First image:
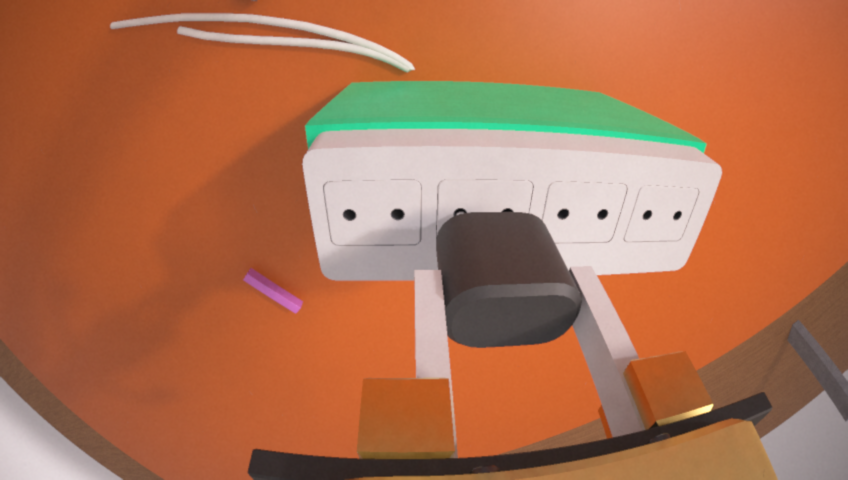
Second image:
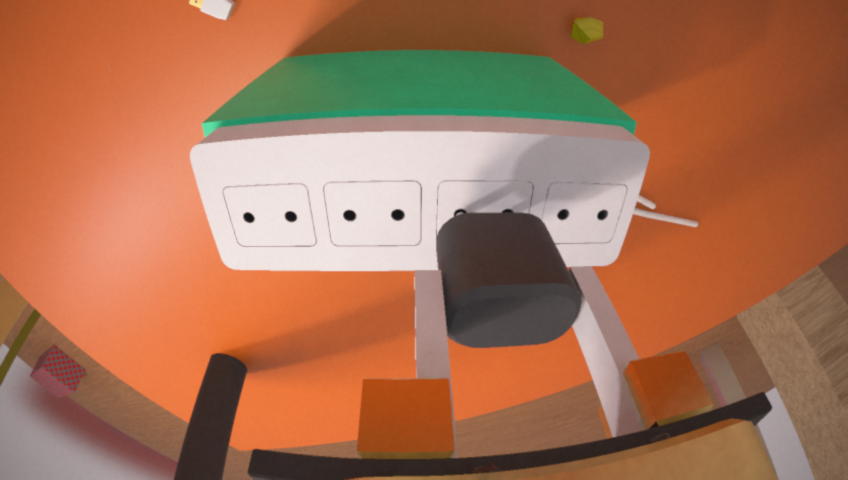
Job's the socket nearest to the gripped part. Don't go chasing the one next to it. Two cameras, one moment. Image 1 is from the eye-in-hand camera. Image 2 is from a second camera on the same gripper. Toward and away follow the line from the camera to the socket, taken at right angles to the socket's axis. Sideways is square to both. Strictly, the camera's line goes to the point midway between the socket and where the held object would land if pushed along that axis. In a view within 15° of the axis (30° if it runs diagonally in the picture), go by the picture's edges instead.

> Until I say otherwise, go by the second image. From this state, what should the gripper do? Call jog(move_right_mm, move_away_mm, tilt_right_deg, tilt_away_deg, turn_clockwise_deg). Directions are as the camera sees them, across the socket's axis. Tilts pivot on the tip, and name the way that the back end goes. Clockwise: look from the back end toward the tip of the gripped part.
jog(0.0, 0.1, 0, 0, 0)
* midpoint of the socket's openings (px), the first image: (484, 213)
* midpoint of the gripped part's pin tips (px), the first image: (484, 216)
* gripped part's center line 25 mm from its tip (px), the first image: (496, 255)
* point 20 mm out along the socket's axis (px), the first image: (493, 243)
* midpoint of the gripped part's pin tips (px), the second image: (484, 216)
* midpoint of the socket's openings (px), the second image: (484, 214)
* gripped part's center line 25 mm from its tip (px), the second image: (496, 255)
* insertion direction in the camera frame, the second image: [-0.01, -0.57, 0.82]
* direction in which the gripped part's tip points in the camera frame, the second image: [-0.01, -0.57, 0.82]
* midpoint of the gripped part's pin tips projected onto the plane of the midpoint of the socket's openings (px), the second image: (484, 214)
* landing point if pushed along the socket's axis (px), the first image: (484, 214)
